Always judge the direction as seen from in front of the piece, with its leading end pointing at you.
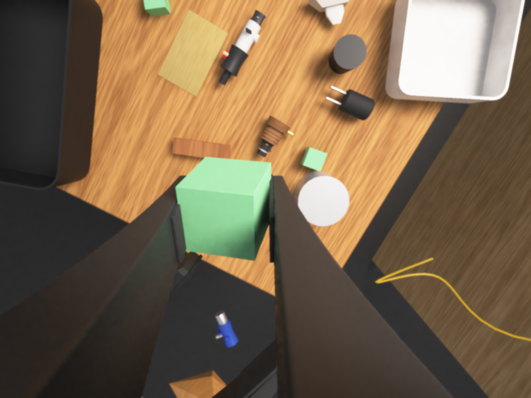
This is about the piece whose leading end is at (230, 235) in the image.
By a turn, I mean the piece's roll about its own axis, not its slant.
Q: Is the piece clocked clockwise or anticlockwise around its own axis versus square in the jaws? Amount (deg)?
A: 13 deg anticlockwise
